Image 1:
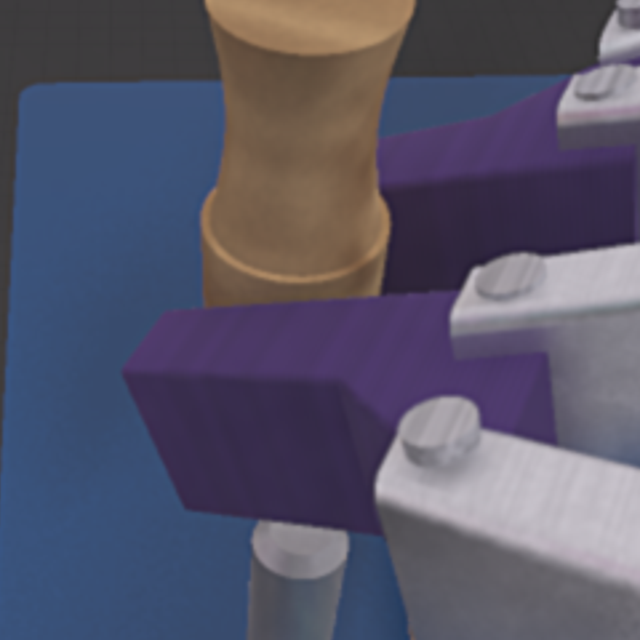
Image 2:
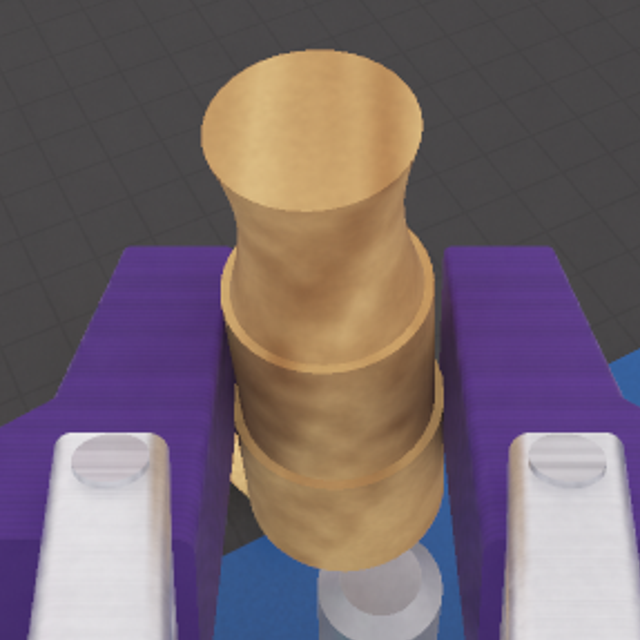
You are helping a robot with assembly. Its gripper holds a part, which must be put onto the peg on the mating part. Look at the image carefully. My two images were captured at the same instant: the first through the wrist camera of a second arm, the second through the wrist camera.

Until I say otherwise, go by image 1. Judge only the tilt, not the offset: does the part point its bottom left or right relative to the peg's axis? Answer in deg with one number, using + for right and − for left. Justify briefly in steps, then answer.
Bottom at (280, 460)
30 mm back along its center line: (296, 199)
If it were straight, that would be at (303, 188)
The difference has a component of 5.5 px left
At about 12.41 px/mm, that's 5.5 / 12.41 = 0.4 mm
Its rear end leans asin(0.4 / 30) = 1° that way, so its bottom points right
Final answer: 1
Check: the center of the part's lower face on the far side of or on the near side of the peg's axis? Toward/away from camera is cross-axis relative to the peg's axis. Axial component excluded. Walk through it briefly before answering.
Image 1: bottom at (280, 460), peg at (301, 530)
Image 2: bottom at (346, 481), peg at (380, 575)
Let g be the gap along the axis, d the offset away from image 1's camera, and s the offset to the right in image 1
s ≈ -3.2 mm
In image 1 it looks 7.0 mm out along the axis: 0.67 g + 0.74 d + 0.01 s = 7.0
In image 2 it looks -3.3 mm across the axis (right is positive): 0.93 d + 0.37 s = -3.3
Solving: g = 13.0 mm, d = -2.3 mm
Final answer: Near side
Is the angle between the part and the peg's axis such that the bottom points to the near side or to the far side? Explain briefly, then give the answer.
If it were straight, the part would be seen about 46° from end-on
It's seen about 43° from end-on
Its rear end leans 46 - 43 = 3° to the near side, so its bottom points to the far side
Final answer: Far side
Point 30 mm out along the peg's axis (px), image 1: (328, 313)
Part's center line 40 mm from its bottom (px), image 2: (316, 175)
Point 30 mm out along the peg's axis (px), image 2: (388, 397)
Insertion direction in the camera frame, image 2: [0.00, 0.69, 0.73]
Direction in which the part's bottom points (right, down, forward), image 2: [0.05, 0.68, 0.73]
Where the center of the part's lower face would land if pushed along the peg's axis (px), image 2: (345, 552)
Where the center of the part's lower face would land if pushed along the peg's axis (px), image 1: (273, 542)
